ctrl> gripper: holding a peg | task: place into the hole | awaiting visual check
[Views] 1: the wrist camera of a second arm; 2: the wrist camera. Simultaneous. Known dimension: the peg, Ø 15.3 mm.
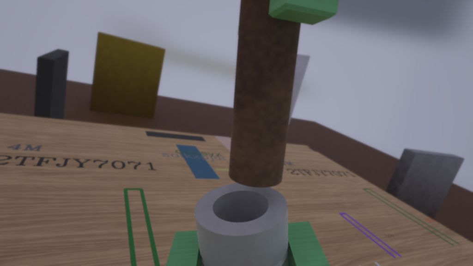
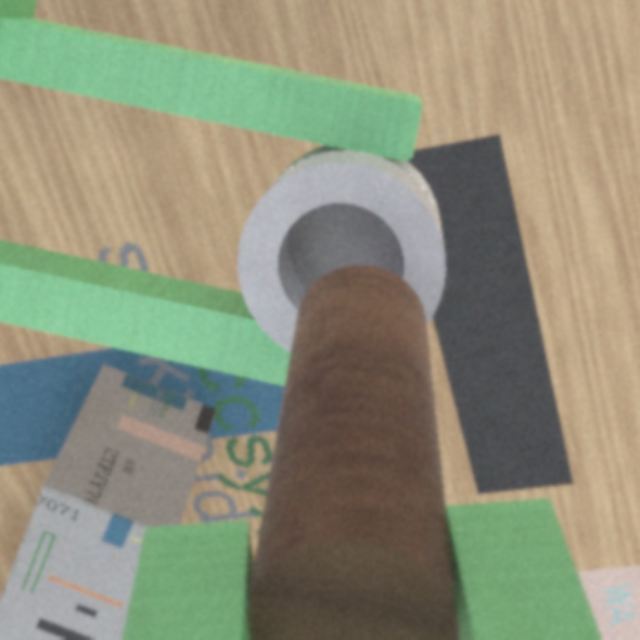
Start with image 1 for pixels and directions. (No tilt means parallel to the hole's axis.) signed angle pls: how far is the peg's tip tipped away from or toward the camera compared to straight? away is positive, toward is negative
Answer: -4°
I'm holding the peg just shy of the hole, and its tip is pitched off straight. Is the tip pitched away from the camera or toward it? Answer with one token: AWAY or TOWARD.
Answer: TOWARD
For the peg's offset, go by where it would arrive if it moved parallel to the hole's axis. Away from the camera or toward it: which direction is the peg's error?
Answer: Away from the camera.
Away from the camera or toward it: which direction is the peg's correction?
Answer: Toward the camera.
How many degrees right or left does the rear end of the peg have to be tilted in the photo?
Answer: 8° left.
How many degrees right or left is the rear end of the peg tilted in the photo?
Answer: 8° right.
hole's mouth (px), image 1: [240, 204]
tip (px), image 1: [255, 175]
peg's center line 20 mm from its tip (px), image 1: [261, 106]
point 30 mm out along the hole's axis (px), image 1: [232, 98]
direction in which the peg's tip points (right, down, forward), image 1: [-0.07, 0.97, 0.23]
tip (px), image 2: [361, 325]
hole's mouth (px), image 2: [340, 265]
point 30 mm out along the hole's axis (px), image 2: [319, 340]
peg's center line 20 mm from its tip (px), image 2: [358, 415]
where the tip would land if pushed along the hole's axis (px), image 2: [363, 309]
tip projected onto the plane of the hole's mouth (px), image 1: [256, 196]
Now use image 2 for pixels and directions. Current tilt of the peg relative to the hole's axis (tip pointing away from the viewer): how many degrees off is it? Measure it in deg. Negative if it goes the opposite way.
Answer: -8
